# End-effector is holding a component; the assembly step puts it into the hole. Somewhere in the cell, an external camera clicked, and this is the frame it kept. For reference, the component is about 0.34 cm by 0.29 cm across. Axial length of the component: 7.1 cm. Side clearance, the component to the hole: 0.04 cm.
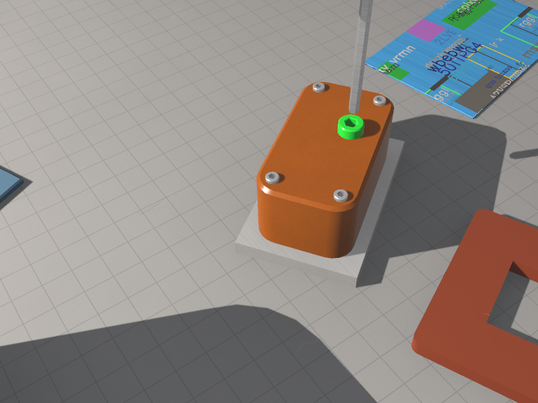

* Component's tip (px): [353, 110]
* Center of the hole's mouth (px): [351, 122]
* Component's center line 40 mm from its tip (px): [365, 8]
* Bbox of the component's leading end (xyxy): [348, 106, 358, 114]
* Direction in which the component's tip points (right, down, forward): [0.03, 0.57, 0.82]
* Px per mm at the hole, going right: 3.2
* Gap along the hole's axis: 0.005 m
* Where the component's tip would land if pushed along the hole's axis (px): [352, 122]

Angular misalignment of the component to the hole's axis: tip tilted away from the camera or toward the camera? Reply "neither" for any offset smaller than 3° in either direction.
Away

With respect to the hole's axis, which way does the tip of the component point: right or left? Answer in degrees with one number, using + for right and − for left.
-1

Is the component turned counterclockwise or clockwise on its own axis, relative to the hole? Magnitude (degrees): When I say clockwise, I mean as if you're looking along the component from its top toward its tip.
Hard to tell from this view: probably between 14° clockwise and 20° counterclockwise. I'd look again from closer, or from another side.
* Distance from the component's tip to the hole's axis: 0.000 m
